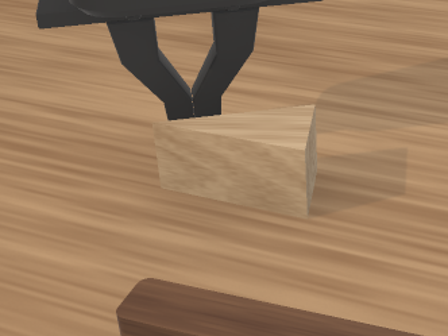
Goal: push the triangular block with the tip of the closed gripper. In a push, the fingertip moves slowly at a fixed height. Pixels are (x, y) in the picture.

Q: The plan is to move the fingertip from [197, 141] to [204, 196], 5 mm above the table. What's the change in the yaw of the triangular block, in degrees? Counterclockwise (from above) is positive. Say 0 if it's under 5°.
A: 44
